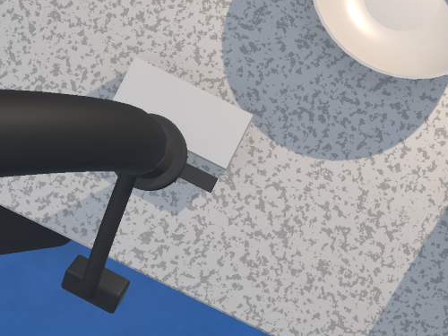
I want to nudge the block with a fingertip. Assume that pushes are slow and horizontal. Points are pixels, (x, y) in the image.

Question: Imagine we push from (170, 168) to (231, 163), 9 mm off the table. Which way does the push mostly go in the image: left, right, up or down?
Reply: right

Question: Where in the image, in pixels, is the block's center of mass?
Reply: (181, 114)

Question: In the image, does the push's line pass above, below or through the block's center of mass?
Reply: Below it

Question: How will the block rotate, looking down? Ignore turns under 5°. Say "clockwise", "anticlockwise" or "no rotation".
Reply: anticlockwise
